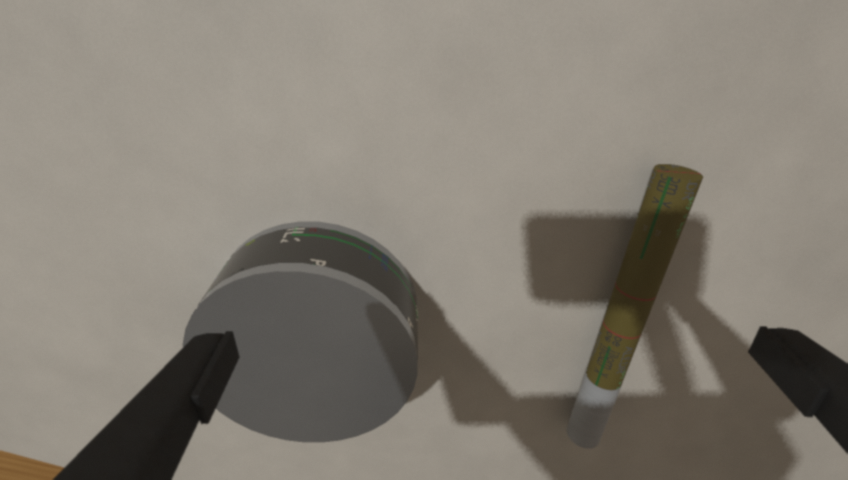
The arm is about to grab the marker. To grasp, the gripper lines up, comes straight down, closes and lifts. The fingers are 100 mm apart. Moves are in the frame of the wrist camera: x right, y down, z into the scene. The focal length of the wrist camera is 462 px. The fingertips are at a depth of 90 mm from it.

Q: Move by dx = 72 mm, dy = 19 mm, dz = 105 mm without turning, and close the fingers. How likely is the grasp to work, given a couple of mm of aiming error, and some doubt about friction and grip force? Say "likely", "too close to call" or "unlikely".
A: too close to call
